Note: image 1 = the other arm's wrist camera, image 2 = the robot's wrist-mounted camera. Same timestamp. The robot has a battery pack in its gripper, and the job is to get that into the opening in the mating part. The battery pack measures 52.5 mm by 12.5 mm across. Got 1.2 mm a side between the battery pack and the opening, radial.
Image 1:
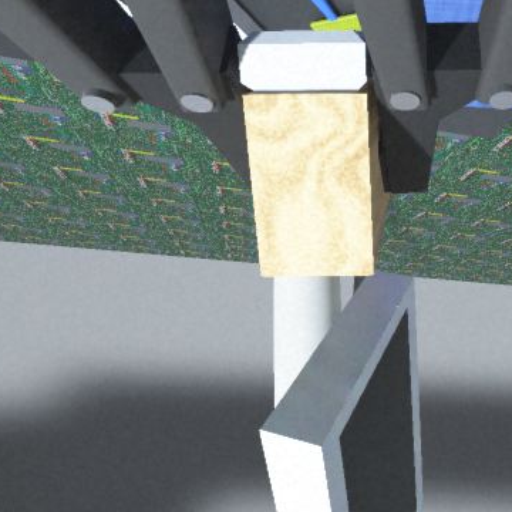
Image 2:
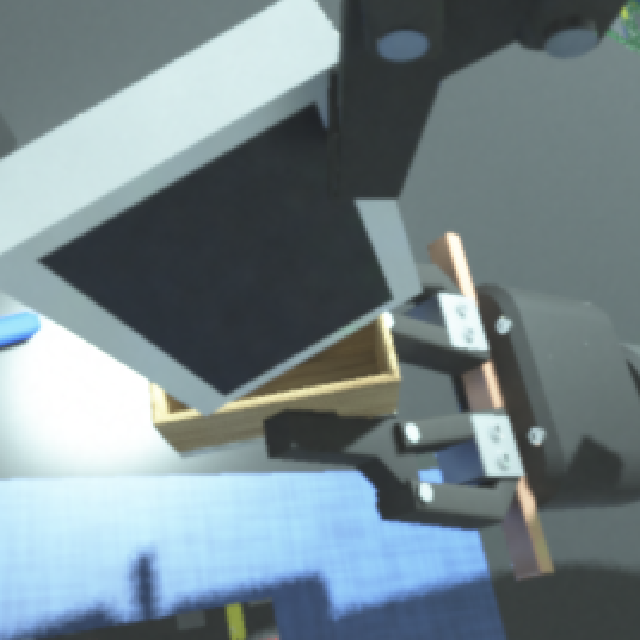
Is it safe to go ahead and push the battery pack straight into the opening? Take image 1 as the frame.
No. Swing the battery pack's rear end 2 deg left and 9 deg towards the camera, pivoting on its tip. Roll it 17 deg clockwise, as seen from its rear end. Move the battery pack 9.4 mm away from the camera. Then push it straight in.
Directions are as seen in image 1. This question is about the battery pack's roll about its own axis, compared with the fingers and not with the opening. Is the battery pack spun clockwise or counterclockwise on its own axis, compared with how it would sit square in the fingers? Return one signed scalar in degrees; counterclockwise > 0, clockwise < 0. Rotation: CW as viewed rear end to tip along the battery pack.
+27
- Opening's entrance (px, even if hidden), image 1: (343, 217)
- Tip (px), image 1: (351, 339)
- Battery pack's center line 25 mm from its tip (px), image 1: (359, 419)
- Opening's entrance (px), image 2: (269, 363)
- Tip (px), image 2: (301, 329)
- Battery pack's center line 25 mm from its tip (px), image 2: (272, 292)
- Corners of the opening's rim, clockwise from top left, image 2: (154, 354), (375, 314), (388, 372), (159, 414)
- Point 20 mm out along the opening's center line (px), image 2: (260, 337)
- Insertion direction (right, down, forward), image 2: [0.08, 0.49, 0.87]
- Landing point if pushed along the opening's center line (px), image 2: (308, 363)
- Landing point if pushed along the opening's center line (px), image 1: (345, 232)
